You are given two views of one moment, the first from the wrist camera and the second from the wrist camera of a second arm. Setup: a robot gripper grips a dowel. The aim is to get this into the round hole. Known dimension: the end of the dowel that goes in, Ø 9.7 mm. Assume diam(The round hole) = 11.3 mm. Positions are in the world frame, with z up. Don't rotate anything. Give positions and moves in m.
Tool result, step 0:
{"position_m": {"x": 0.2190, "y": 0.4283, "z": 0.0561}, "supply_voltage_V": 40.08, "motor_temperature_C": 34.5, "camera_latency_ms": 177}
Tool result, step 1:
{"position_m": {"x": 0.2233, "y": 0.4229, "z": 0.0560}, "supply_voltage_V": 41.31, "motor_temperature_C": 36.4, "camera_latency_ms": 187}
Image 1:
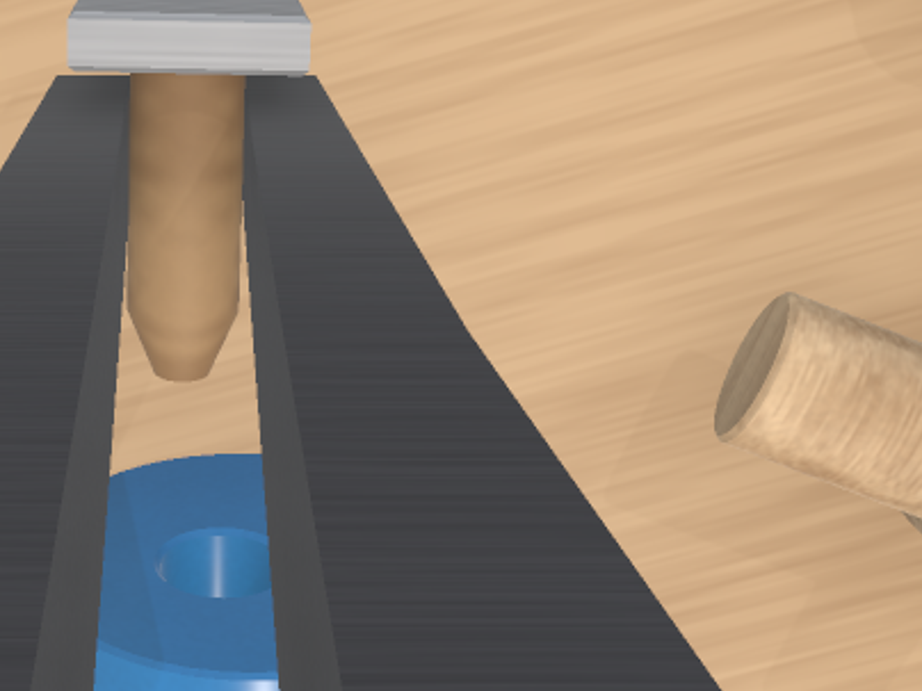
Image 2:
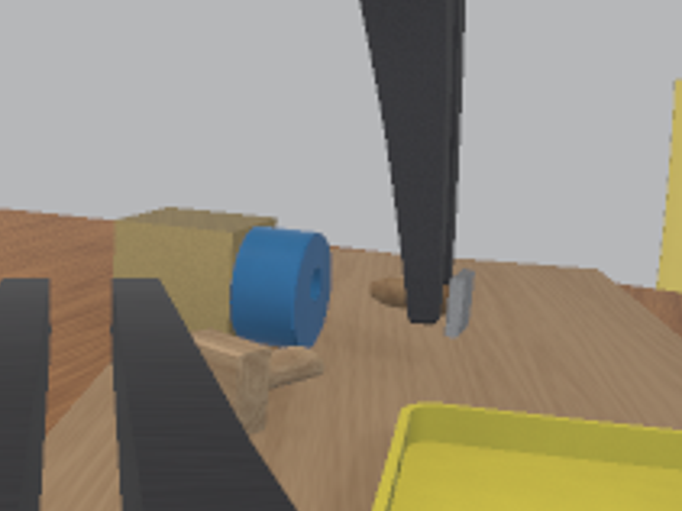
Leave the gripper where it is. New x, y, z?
{"x": 0.2233, "y": 0.4229, "z": 0.0560}
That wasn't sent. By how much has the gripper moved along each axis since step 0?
{"x": 0.0043, "y": -0.0054, "z": -0.0001}
